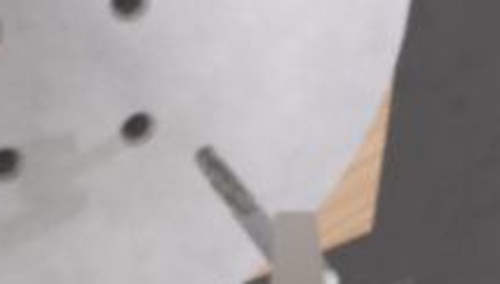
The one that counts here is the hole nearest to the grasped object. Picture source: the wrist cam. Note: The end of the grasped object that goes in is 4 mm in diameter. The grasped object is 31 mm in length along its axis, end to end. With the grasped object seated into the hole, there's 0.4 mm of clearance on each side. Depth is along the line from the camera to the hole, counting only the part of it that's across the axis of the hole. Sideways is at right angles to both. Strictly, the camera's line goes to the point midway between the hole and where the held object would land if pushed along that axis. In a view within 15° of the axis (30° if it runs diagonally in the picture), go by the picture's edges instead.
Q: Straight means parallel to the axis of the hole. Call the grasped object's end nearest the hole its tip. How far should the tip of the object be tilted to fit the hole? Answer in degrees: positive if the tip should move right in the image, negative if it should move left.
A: -2°
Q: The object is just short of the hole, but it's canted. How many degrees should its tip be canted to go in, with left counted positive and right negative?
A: +2°
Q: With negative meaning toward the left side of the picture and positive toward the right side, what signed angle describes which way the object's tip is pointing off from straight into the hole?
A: +2°
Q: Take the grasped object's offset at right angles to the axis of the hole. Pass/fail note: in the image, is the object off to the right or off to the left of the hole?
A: Off to the right
